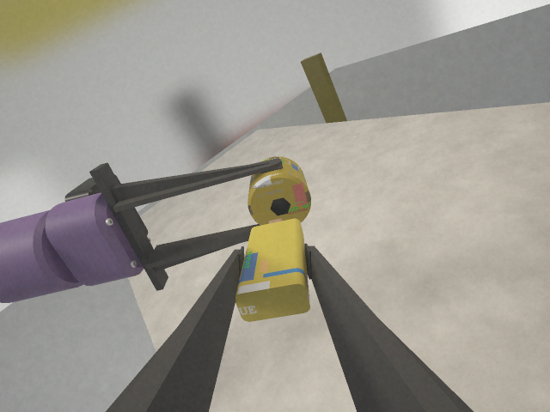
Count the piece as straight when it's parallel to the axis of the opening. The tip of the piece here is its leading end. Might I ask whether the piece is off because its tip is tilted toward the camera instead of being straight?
No
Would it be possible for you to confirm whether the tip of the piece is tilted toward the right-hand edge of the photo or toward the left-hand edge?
It is tilted toward the right-hand edge.
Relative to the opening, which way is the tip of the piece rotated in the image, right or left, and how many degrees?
Right, 4 degrees
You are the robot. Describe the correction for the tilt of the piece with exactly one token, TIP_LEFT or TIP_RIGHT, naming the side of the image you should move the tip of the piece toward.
TIP_LEFT
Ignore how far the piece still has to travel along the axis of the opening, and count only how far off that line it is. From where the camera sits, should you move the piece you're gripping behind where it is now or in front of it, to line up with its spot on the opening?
Behind
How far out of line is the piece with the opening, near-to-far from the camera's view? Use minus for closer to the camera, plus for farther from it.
-1.5 mm
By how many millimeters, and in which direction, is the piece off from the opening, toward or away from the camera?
1.5 mm toward the camera
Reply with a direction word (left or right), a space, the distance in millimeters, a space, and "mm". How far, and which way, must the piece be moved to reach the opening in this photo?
right 2.7 mm
